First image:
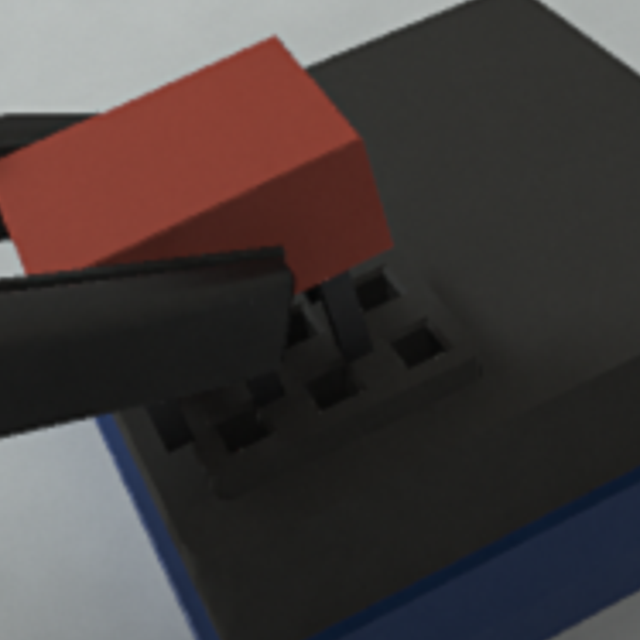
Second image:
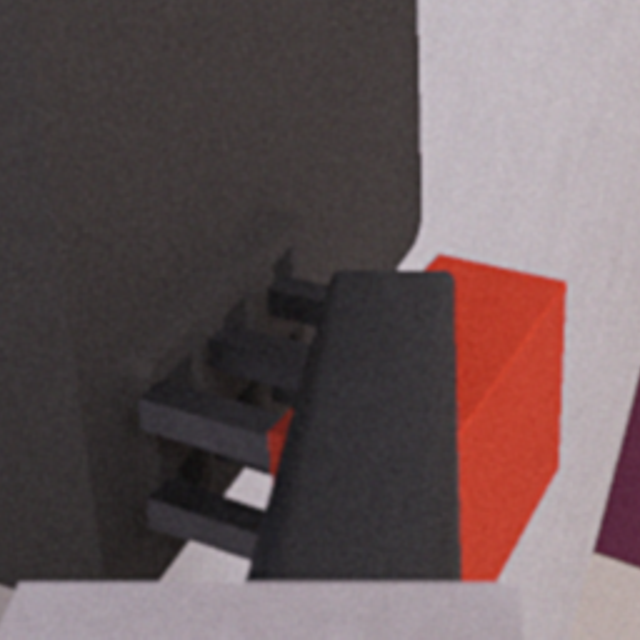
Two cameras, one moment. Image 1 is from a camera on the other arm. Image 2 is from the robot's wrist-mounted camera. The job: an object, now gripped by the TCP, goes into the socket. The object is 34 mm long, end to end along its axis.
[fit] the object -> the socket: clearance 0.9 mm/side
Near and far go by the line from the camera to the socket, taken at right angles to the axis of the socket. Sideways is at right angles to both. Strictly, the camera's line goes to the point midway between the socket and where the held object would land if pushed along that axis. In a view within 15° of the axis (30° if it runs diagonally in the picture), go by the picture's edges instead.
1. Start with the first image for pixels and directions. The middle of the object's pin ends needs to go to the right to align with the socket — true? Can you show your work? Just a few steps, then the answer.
Leading end at (250, 361), socket at (310, 354)
Gap along the axis ≈ 1.2 mm
Pushed straight in, it lands at (252, 368)
Its miss has a component of 59.5 px to the left
Scale that way ≈ 8.02 px/mm
Offset = 59.5 / 8.02 = 7.4 mm
Answer: Yes
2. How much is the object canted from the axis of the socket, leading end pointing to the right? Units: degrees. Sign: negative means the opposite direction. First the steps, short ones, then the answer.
Leading end at (250, 361)
30 mm back along its center line: (176, 182)
If it were straight, that would be at (194, 173)
The difference has a component of 19.2 px to the left
At about 9.06 px/mm, that's 19.2 / 9.06 = 2.1 mm
Its tail end leans asin(2.1 / 30) = 4° that way, so its leading end points to the right
Answer: 4
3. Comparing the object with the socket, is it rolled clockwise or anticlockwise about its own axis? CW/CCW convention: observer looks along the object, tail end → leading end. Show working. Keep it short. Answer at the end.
Across its leading end, its midline runs from (149, 411) to (348, 312)
Matched to the socket, that would run from (150, 414) to (347, 310)
So it's rolled about 2° clockwise
Answer: Clockwise
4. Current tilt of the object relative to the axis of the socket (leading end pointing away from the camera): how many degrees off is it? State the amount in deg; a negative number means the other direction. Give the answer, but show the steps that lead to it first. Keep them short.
If it were straight, the object would be seen about 46° from end-on
It's seen about 45° from end-on
Its tail end leans 46 - 45 = 1° nearer to the camera, so its leading end points further from the camera
Answer: 1
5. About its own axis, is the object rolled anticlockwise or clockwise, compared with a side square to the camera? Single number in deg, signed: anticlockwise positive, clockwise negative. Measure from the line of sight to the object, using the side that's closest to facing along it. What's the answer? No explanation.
5
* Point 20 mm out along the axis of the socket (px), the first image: (278, 234)
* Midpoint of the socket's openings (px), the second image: (243, 369)
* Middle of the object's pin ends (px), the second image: (220, 391)
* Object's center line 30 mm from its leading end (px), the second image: (466, 461)
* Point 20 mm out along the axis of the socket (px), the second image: (400, 403)
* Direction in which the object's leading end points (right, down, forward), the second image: [-0.92, -0.13, 0.38]
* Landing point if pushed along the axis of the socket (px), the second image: (211, 389)
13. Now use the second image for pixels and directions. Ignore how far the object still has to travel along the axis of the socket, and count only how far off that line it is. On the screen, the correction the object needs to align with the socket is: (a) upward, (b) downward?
(a) upward
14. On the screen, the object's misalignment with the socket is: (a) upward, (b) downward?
(b) downward
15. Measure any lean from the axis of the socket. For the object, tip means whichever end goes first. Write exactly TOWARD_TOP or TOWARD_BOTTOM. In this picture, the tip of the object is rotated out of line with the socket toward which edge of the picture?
TOWARD_TOP
